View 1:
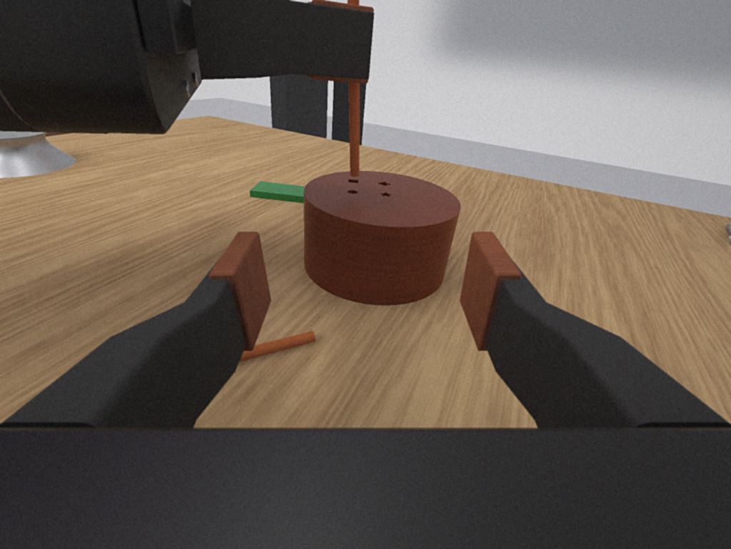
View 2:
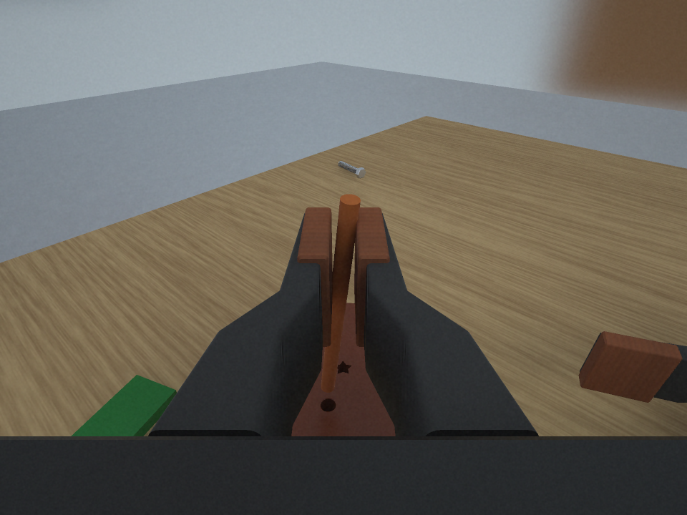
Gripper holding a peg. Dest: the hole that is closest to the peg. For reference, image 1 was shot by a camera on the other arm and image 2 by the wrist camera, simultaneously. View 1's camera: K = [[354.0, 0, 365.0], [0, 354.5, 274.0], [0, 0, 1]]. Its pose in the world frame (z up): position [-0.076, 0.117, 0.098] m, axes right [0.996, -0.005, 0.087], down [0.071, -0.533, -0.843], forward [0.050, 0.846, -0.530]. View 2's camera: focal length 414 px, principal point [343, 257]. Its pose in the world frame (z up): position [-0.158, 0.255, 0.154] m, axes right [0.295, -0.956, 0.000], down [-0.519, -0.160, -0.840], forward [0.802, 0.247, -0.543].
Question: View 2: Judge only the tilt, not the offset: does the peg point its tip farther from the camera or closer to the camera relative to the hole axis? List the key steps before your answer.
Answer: If it were straight, the peg would be seen about 40° from end-on
It's seen about 34° from end-on
Its back end leans 40 - 34 = 6° closer to the camera, so its tip points farther from the camera
Final answer: Farther

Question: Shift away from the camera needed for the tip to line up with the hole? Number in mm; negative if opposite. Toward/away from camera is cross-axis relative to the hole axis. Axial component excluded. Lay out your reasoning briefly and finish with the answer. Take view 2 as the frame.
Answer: View 2: tip at [327, 386], hole at [328, 404]
View 1: tip at [354, 175], hole at [352, 191]
Let g be the gap along the axis, d the offset away from view 2's camera, and s the offset to the right in view 2
s ≈ 0.0 mm
In view 2 it looks 5.5 mm out along the axis: 0.61 g + 0.79 d = 5.5
In view 1 it looks 7.9 mm out along the axis: 0.94 g + 0.11 d - 0.31 s = 7.9
Solving: g = 8.3 mm, d = 0.5 mm
Final answer: -0.5

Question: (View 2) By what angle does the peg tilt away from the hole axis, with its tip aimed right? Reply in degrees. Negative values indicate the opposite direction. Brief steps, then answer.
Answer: Tip at [327, 386]
50 mm back along its center line: [342, 266]
If it were straight, that would be at [323, 253]
The difference has a component of 17.8 px right
At about 4.06 px/mm, that's 17.8 / 4.06 = 4.4 mm
Its back end leans asin(4.4 / 50) = 5° that way, so its tip points left
Final answer: -5
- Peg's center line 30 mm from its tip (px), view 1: [354, 107]
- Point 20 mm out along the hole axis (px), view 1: [355, 149]
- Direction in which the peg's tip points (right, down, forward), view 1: [-0.01, 0.78, 0.63]
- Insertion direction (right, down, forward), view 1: [-0.09, 0.84, 0.53]
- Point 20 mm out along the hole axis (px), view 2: [326, 361]
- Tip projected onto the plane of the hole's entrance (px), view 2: [328, 403]
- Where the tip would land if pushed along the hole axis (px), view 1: [353, 191]
